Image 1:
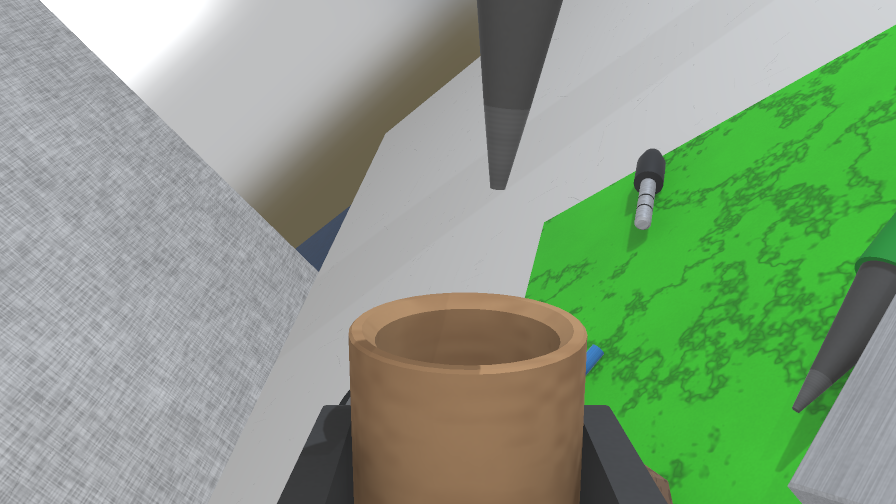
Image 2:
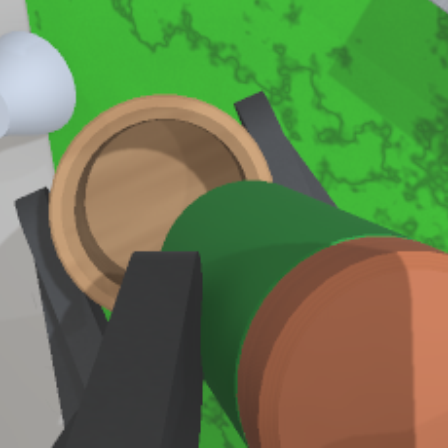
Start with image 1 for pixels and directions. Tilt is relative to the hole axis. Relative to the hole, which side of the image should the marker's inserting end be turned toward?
Right

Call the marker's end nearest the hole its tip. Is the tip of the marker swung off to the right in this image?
No.

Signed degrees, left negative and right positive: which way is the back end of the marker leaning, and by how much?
+5°

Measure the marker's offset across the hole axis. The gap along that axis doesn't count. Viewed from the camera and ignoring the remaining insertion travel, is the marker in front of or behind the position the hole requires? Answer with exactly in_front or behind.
in_front

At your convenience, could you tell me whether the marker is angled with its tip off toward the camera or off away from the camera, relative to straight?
Away

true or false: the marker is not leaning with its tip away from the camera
false

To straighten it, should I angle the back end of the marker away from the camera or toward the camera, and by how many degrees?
Away from the camera, 4 degrees

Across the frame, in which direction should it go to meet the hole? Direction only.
left
